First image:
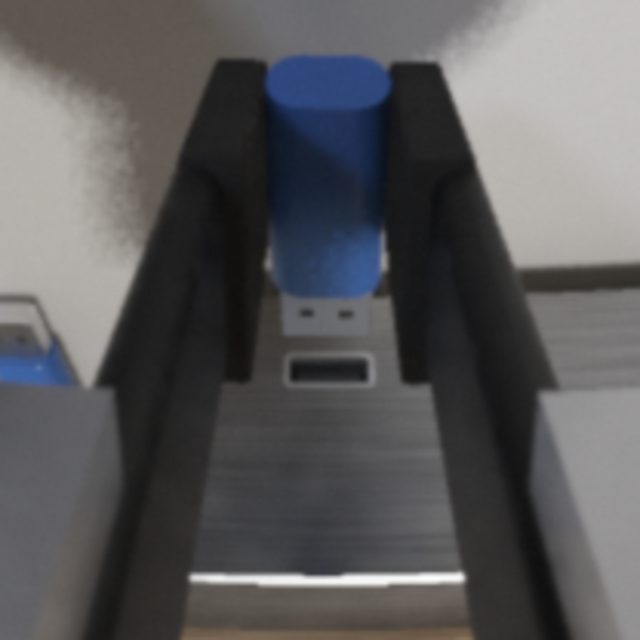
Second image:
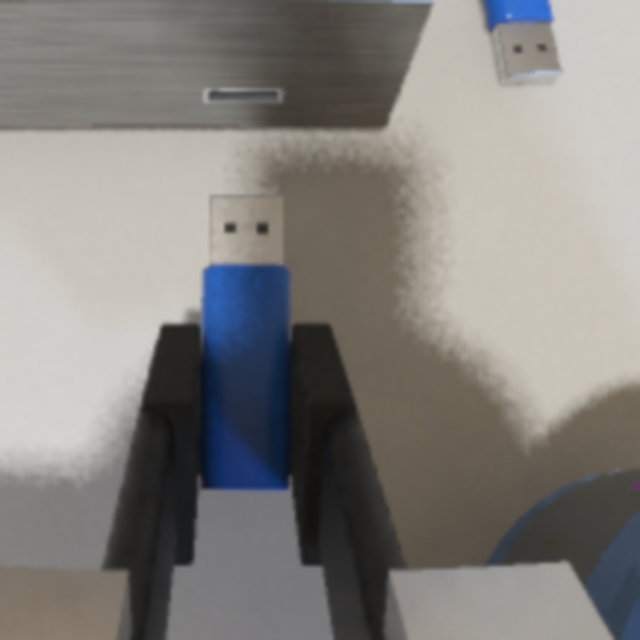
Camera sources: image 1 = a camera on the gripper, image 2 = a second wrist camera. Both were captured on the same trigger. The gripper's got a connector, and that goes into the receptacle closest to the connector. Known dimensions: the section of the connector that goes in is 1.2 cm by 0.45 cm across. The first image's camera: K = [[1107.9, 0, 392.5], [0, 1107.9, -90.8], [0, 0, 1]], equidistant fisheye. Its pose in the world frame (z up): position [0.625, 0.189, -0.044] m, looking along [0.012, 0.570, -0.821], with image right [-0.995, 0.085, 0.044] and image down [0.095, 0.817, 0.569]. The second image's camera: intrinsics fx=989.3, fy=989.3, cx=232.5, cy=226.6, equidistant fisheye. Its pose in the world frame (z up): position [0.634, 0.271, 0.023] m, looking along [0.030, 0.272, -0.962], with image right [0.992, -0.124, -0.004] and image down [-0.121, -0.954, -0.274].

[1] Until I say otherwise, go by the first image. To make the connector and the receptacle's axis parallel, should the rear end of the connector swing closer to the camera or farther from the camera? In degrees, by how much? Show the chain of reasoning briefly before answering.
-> Leading end at (326, 323)
30 mm back along its center line: (327, 185)
If it were straight, that would be at (327, 185)
The difference has a component of 0.0 px farther from the camera
At about 6.2 px/mm, that's 0.0 / 6.2 = 0.0 mm
Its rear end leans asin(0.0 / 30) = 0° that way
Final answer: 0°

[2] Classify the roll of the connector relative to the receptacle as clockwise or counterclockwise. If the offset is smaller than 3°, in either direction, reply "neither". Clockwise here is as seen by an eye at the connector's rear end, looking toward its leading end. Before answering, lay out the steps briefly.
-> Across its leading end, its midline runs from (283, 322) to (369, 323)
Matched to the receptacle, that would run from (283, 323) to (369, 323)
So it's rolled about 0°
Final answer: neither

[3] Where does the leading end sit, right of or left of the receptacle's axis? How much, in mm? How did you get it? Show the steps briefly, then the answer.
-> Leading end at (326, 323), receptacle at (329, 370)
Gap along the axis ≈ 20.4 mm
Pushed straight in, it lands at (326, 395)
Its miss has a component of 3.0 px left
Scale that way ≈ 6.46 px/mm
Offset = 3.0 / 6.46 = 0.5 mm
Final answer: 0.5 mm left

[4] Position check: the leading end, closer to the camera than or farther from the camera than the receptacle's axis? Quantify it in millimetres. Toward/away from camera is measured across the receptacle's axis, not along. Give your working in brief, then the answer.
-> The first image: leading end at (326, 323), receptacle at (329, 370)
The second image: leading end at (246, 198), receptacle at (243, 96)
Let g be the gap along the axis, d the offset away from the first image's camera, and s the offset to the right in the first image
s ≈ -0.5 mm
In the first image it looks 6.7 mm out along the axis: 0.52 g + 0.85 d = 6.7
In the second image it looks 16.9 mm out along the axis: 0.92 g + 0.4 d - 0.01 s = 16.9
Solving: g = 20.3 mm, d = -4.6 mm
Final answer: 4.6 mm closer
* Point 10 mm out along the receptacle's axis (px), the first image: (329, 336)
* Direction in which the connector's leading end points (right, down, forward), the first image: [-0.05, 0.82, 0.57]
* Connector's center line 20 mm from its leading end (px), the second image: (245, 318)
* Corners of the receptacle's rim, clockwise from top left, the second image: (207, 90), (279, 90), (278, 101), (208, 101)
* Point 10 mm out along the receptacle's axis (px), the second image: (243, 149)
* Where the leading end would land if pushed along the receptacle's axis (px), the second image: (246, 85)

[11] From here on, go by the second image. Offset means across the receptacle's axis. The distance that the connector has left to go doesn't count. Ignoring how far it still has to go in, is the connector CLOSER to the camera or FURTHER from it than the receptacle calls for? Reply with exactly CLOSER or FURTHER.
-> CLOSER

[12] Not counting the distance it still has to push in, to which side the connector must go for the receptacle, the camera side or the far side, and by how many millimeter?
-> To the far side, 4.7 mm.
